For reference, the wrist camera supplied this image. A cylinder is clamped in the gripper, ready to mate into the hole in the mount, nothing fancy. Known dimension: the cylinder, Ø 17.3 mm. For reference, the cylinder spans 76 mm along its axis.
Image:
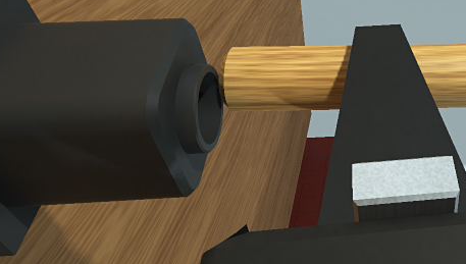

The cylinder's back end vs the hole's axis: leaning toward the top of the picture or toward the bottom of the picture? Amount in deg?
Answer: 2 degrees down
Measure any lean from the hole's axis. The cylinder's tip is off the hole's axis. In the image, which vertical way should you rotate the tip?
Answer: Down
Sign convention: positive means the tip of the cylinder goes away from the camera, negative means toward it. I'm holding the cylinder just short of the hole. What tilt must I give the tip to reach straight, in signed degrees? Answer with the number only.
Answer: -2
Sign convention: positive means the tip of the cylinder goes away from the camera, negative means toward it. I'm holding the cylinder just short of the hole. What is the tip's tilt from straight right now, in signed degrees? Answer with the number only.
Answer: 2
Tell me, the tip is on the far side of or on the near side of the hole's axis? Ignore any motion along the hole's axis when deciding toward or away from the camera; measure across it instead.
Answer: Far side
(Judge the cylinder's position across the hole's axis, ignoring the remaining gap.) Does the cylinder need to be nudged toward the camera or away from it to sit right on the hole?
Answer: Toward it
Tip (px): [226, 79]
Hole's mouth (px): [210, 107]
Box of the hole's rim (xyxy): [197, 72, 221, 144]
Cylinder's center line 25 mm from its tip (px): [320, 77]
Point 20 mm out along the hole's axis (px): [293, 103]
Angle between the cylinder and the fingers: 86 degrees
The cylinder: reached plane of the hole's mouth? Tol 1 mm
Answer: Yes
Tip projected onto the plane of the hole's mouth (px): [225, 79]
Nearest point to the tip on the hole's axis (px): [212, 107]
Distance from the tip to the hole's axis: 14.2 mm
